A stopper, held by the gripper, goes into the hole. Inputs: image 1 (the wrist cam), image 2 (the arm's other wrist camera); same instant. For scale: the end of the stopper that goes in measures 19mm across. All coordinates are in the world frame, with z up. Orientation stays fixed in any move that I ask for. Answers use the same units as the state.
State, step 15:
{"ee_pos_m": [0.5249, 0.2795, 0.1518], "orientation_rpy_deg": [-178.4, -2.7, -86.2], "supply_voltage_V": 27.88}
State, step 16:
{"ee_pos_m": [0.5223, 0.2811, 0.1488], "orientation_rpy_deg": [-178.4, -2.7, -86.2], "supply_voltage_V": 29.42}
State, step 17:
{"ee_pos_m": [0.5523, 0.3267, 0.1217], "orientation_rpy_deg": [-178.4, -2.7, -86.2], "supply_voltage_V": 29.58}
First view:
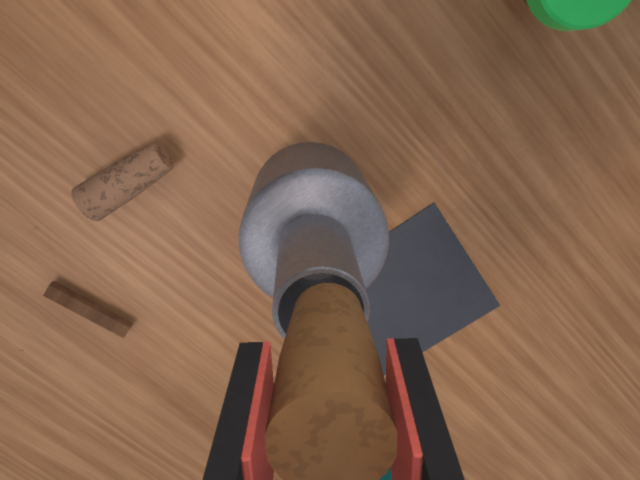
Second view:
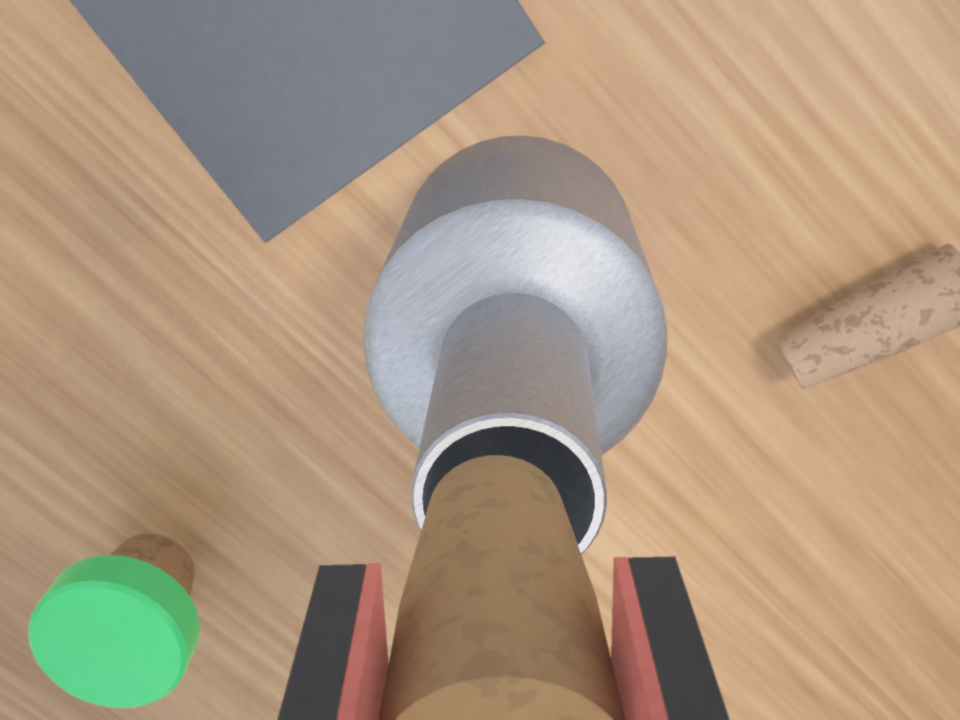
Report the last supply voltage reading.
29.58 V
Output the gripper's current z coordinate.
0.1217
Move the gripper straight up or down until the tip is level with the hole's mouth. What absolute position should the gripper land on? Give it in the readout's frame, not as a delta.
[0.5523, 0.3267, 0.1201]
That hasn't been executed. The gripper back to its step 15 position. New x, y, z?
[0.5249, 0.2795, 0.1518]
